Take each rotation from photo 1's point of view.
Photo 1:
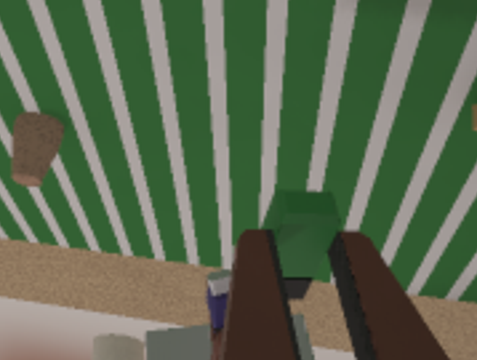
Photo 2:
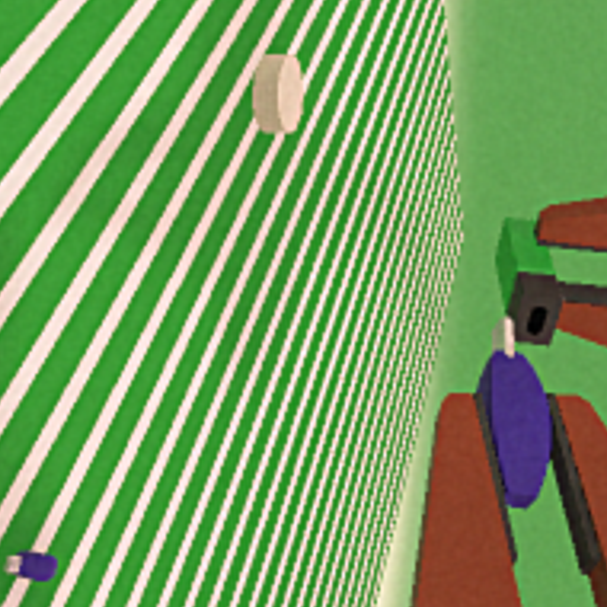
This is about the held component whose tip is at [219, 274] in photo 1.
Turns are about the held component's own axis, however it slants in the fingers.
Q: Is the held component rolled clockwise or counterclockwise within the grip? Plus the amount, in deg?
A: Counterclockwise, 6 deg
